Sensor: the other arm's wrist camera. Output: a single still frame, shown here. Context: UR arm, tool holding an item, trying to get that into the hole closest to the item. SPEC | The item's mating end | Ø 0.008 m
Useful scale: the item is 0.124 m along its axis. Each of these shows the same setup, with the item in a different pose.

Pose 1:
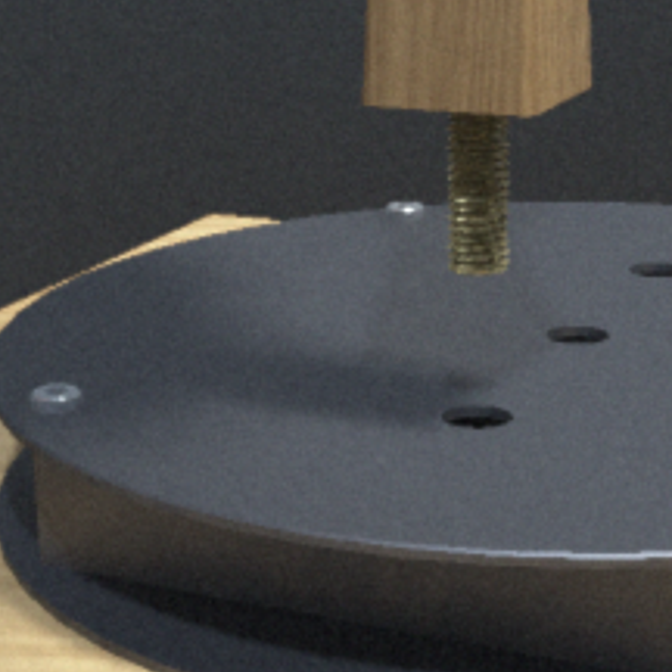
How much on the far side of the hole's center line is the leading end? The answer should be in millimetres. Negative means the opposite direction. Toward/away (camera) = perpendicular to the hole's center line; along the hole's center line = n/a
0
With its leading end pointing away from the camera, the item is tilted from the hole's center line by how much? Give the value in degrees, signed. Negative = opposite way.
0
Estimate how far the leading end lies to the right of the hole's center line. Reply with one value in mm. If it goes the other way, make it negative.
0
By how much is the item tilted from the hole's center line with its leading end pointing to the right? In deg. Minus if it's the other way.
0
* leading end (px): [477, 268]
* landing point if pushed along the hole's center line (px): [477, 416]

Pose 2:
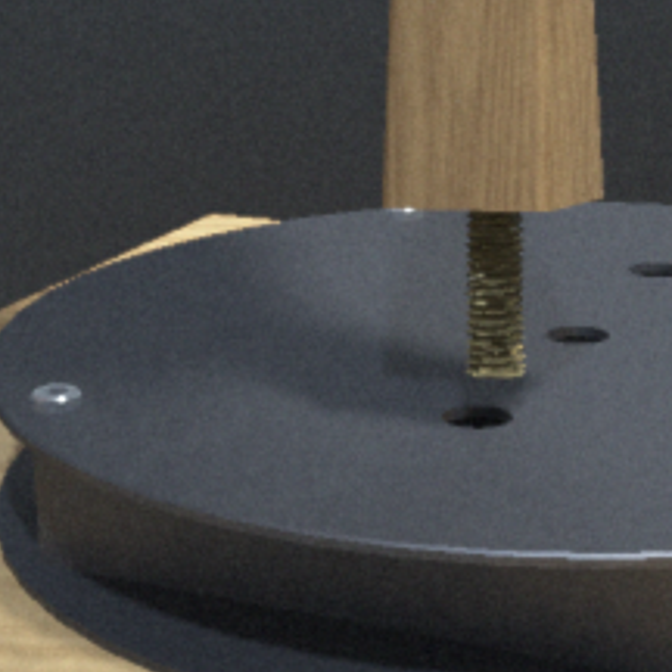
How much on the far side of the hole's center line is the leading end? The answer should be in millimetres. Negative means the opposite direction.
0
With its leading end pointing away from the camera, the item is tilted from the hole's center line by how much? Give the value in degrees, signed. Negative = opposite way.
-8
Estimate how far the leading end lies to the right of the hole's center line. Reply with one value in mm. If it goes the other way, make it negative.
2
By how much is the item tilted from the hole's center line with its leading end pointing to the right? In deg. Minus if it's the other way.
1
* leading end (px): [495, 373]
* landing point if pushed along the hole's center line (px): [495, 416]

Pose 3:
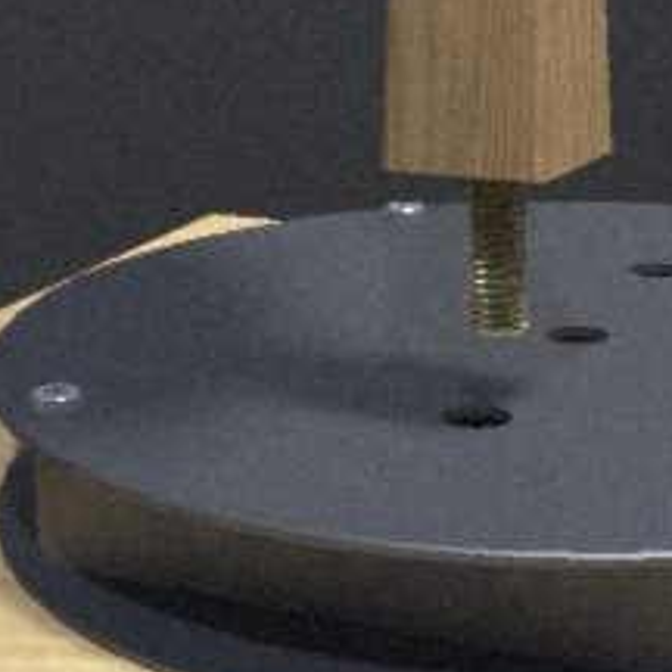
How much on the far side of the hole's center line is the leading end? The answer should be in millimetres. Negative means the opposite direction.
1
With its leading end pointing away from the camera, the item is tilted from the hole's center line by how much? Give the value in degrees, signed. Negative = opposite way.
-1
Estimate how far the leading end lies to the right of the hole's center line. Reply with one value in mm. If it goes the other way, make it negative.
3
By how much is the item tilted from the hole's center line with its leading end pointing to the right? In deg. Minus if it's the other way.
0
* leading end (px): [498, 329]
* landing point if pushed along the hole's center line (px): [497, 415]

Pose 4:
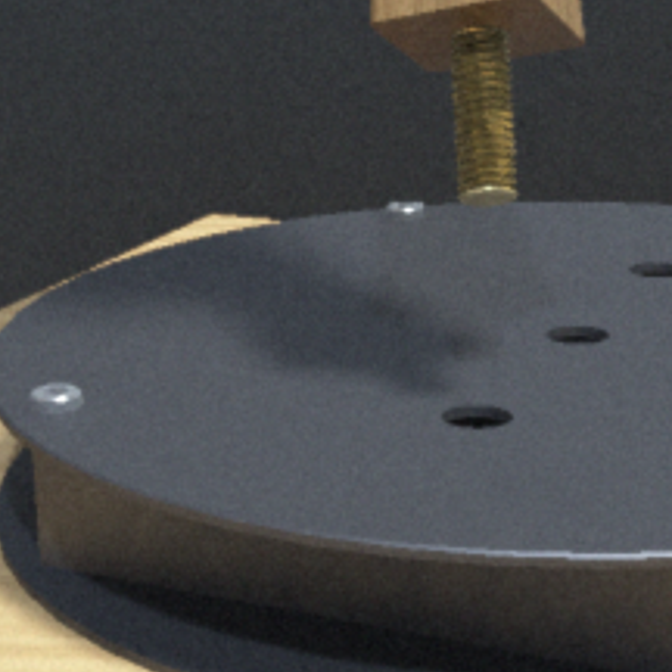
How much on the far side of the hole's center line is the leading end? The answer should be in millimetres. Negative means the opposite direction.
6
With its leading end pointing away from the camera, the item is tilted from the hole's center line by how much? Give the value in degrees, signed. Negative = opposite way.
-28
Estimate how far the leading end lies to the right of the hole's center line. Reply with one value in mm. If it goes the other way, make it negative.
1
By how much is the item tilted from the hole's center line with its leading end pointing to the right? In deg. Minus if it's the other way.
3
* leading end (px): [487, 199]
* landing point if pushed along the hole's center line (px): [486, 403]

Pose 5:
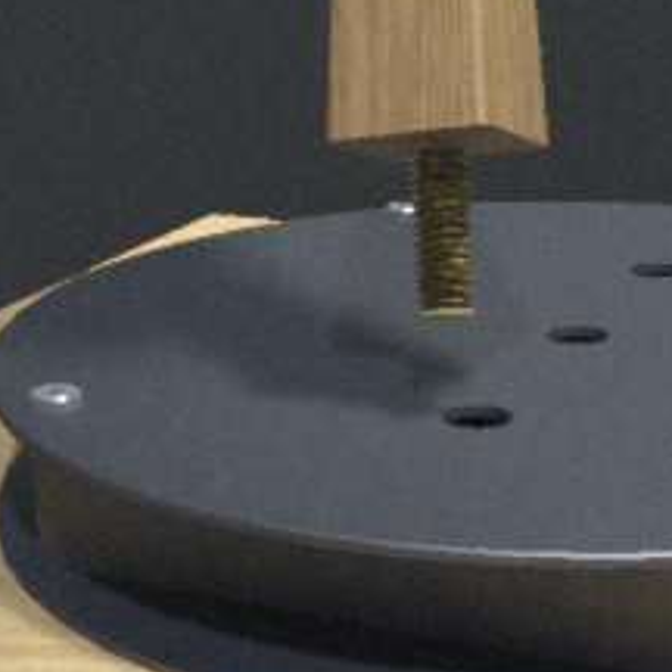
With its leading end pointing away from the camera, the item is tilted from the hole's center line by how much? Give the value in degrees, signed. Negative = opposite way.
-21
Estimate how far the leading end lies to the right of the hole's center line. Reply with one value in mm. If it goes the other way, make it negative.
-4
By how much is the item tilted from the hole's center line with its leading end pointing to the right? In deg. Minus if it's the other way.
2
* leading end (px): [444, 316]
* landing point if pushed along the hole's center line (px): [444, 416]

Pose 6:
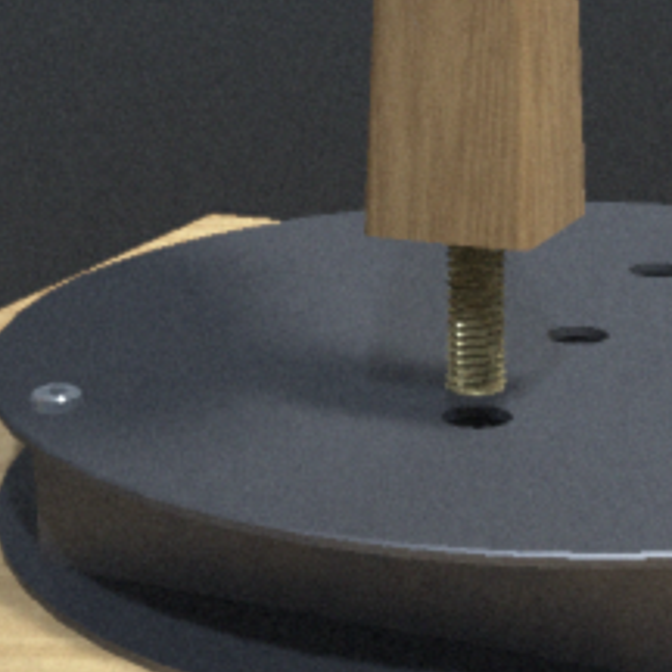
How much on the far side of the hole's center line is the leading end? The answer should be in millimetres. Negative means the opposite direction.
4
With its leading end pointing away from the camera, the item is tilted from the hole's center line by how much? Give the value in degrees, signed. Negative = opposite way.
0
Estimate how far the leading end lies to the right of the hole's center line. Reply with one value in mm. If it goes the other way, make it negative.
0
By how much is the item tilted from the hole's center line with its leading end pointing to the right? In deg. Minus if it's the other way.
0
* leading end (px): [475, 387]
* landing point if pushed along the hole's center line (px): [475, 407]

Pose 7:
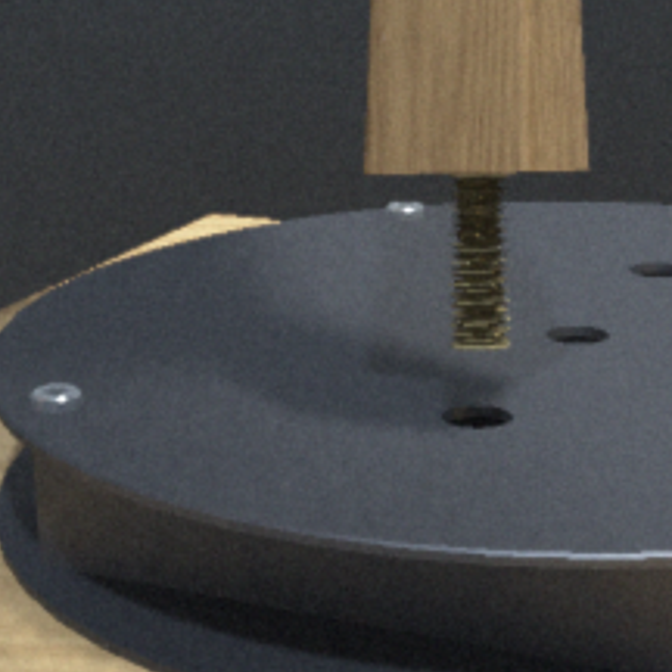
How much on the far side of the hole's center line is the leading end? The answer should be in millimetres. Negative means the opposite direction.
-4
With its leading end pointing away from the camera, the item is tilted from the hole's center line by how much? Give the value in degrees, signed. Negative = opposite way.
-12
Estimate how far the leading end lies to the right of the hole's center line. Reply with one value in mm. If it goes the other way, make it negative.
0
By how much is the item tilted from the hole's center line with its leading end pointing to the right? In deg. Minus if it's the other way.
1
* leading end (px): [479, 347]
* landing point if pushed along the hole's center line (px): [479, 426]

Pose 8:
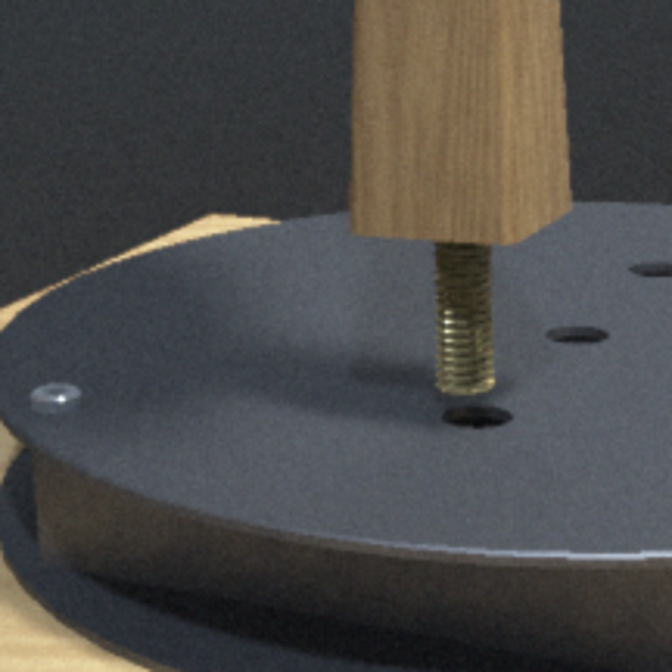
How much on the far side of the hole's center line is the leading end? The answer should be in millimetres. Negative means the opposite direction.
3
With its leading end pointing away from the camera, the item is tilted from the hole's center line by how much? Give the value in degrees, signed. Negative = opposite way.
-1
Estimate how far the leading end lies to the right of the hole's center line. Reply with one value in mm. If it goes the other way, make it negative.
-2
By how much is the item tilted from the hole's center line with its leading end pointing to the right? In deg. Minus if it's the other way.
1
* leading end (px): [465, 386]
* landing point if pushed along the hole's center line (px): [465, 410]
